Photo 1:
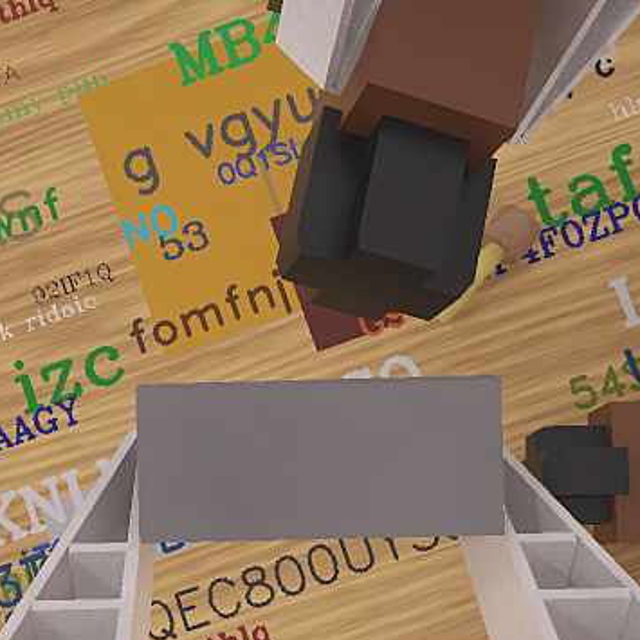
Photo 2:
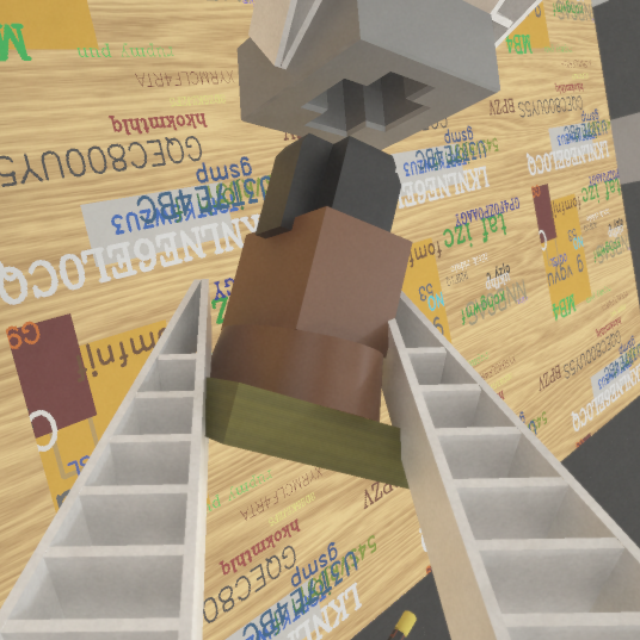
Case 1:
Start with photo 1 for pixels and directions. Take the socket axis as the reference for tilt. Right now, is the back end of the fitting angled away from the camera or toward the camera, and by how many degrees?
Away from the camera, 12 degrees
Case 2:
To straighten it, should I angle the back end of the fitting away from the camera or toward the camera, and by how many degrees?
Toward the camera, 12 degrees
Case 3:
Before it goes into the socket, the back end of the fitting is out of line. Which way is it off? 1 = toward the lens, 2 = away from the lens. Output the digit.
2
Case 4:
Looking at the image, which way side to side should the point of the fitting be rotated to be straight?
Right
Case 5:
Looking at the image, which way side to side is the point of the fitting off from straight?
Left
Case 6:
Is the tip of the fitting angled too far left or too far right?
Too far left
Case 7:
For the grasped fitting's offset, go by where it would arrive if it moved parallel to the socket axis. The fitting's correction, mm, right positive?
-9.4 mm
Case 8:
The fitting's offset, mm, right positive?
9.4 mm
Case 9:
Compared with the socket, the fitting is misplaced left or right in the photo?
Right
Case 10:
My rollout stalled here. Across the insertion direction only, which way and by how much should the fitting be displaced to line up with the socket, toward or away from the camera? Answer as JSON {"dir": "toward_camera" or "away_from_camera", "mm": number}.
{"dir": "toward_camera", "mm": 1.6}
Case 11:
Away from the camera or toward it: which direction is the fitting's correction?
Toward the camera.
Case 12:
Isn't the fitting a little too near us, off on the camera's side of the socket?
No
